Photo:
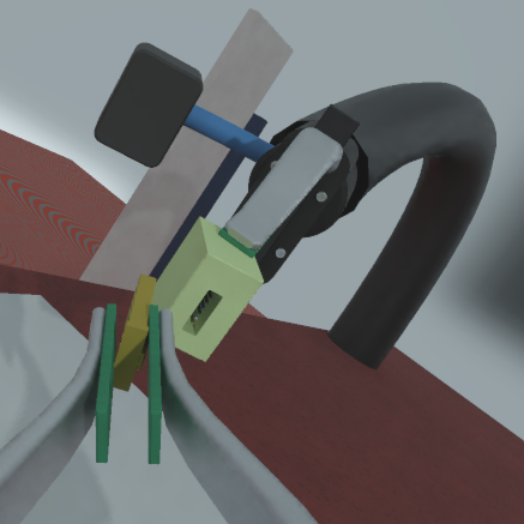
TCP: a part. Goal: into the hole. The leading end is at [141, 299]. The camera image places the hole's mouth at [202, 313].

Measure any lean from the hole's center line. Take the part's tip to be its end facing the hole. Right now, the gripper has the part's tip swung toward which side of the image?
Right
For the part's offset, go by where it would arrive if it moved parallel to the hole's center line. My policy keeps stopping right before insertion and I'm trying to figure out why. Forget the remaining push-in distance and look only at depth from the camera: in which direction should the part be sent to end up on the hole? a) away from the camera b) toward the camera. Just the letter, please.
a
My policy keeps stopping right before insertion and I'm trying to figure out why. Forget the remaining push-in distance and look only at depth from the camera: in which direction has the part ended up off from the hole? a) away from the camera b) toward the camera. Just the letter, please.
b
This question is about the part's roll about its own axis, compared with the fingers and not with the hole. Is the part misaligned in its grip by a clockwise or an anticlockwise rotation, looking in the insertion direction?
Clockwise
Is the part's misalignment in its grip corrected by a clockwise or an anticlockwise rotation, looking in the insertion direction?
Anticlockwise
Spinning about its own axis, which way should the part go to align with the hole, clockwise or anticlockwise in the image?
It should go clockwise.
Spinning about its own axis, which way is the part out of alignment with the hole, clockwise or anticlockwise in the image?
It's out anticlockwise.
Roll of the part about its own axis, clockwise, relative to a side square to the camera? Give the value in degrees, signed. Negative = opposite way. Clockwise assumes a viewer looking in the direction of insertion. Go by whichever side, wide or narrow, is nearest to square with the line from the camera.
+4
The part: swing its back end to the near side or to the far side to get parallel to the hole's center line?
far side
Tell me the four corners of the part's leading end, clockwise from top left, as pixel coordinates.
[140, 273], [156, 277], [141, 325], [125, 320]
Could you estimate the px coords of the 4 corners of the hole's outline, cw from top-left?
[208, 289], [223, 296], [195, 336], [181, 329]
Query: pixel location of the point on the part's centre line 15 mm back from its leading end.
[134, 326]
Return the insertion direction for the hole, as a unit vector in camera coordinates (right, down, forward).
[0.01, -0.37, 0.93]
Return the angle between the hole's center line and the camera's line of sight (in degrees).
32
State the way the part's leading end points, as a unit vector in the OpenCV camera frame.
[0.11, -0.30, 0.95]
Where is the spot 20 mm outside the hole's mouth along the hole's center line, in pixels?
[208, 353]
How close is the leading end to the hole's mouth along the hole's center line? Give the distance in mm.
10.9 mm
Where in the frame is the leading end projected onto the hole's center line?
[205, 334]
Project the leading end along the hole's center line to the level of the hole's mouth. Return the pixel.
[141, 280]
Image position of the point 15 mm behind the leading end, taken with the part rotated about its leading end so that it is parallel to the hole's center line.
[141, 330]
